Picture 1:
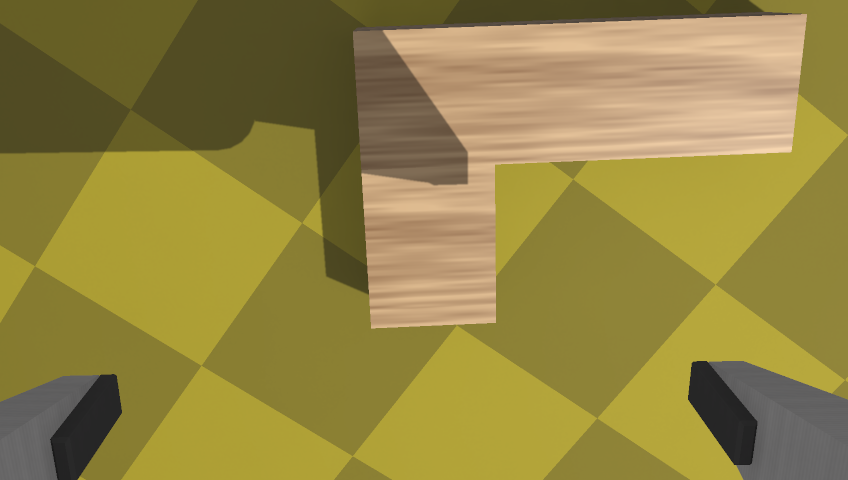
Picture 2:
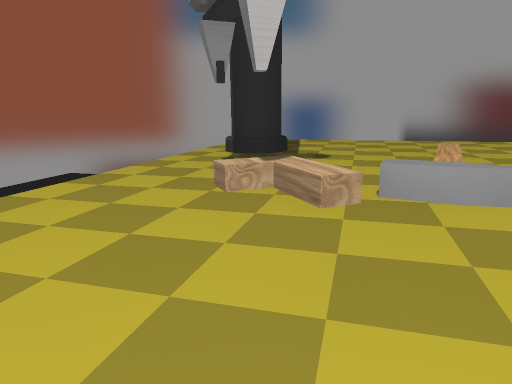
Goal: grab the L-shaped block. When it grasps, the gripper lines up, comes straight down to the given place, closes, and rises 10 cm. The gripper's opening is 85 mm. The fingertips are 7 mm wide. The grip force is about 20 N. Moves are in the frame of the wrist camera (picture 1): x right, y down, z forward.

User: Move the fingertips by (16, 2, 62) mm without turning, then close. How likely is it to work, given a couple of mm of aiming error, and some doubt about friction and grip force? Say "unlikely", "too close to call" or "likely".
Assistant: unlikely

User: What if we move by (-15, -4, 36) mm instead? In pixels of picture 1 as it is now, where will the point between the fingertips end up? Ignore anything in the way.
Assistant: (337, 329)

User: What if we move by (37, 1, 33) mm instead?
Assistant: (603, 356)

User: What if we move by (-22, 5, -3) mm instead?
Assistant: (256, 423)

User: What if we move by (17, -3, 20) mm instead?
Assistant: (507, 348)
